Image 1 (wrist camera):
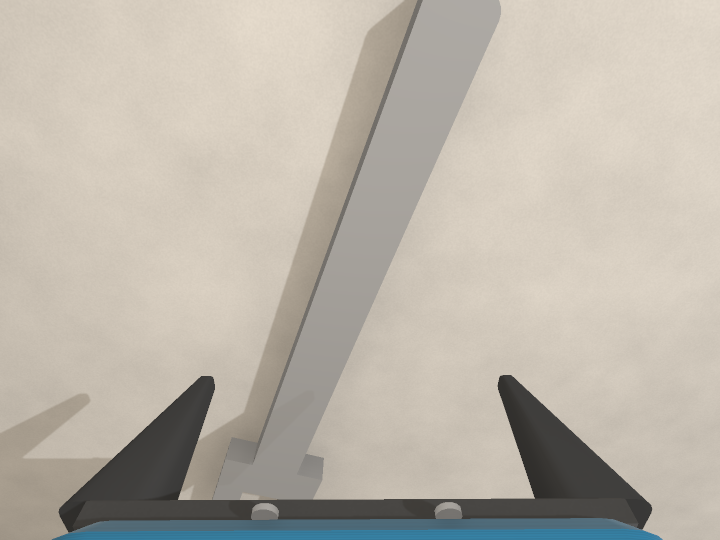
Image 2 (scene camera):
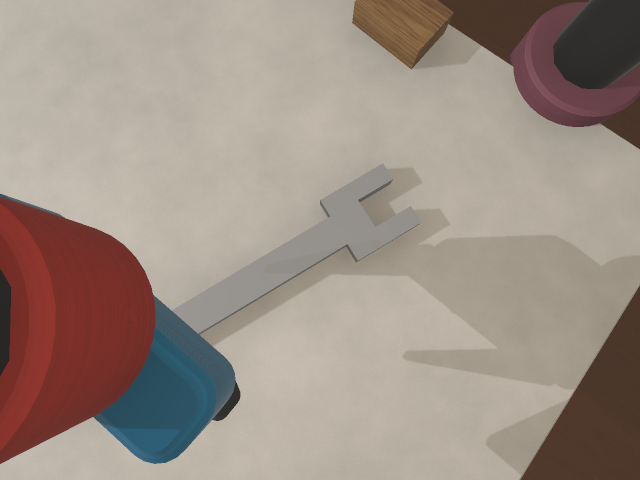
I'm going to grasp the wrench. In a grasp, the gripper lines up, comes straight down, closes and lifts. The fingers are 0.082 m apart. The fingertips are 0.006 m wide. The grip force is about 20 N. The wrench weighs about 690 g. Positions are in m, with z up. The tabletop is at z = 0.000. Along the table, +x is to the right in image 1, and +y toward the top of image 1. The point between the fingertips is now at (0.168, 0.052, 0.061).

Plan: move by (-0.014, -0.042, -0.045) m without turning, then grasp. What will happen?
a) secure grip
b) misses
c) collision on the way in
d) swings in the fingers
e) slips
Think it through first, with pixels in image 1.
Open fingertips: (224, 378) and (420, 378)
Their height above the table: 0.016 m
Way in: clear.
Between the pads: nothing. They close 0.003 m short of it.
Answer: b

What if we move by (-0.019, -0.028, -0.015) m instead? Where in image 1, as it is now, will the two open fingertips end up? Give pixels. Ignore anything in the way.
(185, 410) and (421, 409)

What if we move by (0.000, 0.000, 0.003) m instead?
(211, 390) and (502, 389)

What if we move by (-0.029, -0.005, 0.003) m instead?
(114, 403) and (398, 402)

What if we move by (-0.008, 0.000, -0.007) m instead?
(193, 364) and (464, 363)

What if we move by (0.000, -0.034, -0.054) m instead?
(260, 351) and (452, 351)

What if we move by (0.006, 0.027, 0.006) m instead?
(213, 317) and (545, 316)
